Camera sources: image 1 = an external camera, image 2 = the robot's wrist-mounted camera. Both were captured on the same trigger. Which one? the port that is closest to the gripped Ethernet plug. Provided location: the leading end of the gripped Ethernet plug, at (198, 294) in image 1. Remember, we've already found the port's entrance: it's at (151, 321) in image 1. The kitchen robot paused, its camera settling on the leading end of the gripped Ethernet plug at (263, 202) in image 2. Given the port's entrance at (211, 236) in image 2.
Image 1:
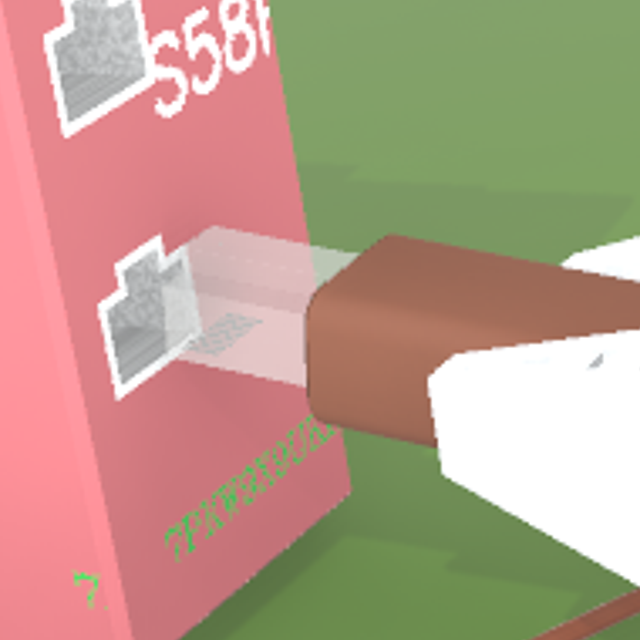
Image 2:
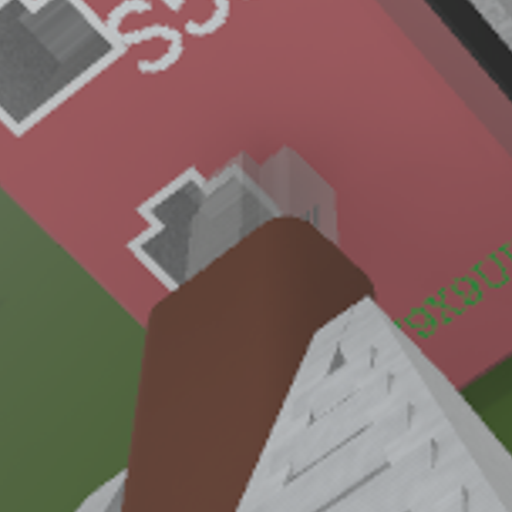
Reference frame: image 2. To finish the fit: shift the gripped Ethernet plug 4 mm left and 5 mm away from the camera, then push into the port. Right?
Not yet. Swing the gripped Ethernet plug's tail end 7° left and 4° towards the camera, pivoting on its tip. Then make that move, and guide it straight in.
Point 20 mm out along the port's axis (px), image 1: (354, 334)
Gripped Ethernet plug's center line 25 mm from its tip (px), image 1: (456, 348)
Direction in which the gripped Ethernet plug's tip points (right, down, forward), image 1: [-0.89, -0.21, 0.41]
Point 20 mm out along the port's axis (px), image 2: (173, 362)
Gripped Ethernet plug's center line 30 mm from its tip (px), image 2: (260, 437)
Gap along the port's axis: 1 mm
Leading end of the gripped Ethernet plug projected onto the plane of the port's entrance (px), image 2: (263, 199)
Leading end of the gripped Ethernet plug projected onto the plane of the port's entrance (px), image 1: (191, 294)
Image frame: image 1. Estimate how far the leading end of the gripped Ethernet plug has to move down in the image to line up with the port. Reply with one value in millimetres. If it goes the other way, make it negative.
2
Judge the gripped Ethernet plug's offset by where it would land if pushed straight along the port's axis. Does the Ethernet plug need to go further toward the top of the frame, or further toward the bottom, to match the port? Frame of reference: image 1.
Further toward the bottom
